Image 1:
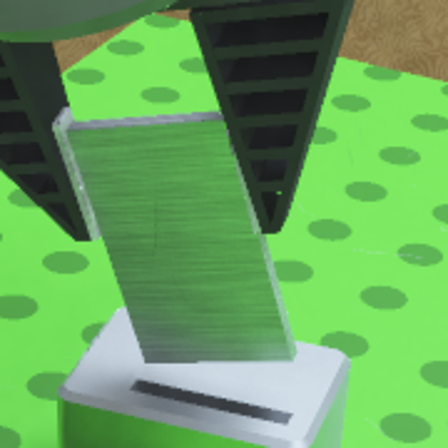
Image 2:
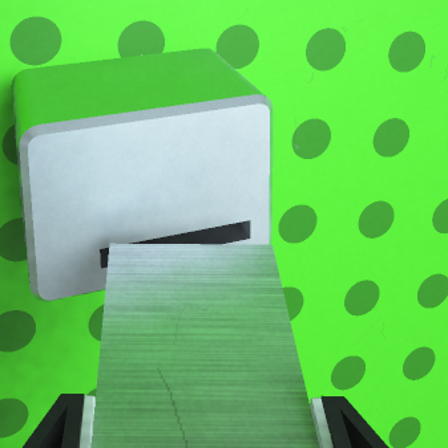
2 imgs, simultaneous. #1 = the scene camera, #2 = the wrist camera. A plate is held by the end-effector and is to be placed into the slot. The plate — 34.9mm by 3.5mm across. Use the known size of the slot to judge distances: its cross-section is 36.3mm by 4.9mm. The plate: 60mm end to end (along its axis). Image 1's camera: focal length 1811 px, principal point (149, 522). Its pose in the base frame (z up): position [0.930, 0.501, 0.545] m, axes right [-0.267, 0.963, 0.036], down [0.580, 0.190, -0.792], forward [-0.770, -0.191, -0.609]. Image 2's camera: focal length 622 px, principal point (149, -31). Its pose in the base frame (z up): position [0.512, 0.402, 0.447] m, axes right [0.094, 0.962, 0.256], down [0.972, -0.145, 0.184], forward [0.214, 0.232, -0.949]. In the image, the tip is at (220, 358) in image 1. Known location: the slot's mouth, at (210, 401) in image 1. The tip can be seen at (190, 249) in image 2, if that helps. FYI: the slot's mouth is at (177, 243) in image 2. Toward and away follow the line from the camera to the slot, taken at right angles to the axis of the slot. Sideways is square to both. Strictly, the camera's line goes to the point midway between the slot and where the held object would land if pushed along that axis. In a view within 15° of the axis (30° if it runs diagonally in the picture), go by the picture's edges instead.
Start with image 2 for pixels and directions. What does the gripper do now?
Swing the plate's tail end 18° right and 2° closer to the camera, pivoting on its tip. Shift the plate 2 mm left and 4 mm farther from the camera. Then guide it straight in.
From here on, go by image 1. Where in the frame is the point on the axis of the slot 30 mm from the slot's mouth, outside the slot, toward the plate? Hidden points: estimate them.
(218, 282)
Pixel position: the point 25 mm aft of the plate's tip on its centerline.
(191, 264)
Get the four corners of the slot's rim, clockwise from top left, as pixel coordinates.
(136, 378), (293, 413), (287, 425), (129, 390)
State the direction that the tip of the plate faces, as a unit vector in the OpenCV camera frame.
[0.27, 0.73, 0.63]
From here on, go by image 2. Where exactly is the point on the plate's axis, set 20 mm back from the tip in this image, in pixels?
(196, 332)
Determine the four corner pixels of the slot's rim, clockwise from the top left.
(99, 249), (250, 220), (250, 238), (100, 268)
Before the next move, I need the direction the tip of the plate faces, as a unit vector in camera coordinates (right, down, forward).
[0.01, -0.34, 0.94]
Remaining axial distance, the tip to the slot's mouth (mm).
9 mm
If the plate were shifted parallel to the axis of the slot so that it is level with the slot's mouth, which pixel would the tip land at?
(178, 226)
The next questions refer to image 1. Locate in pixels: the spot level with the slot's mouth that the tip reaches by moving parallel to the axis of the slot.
(217, 391)
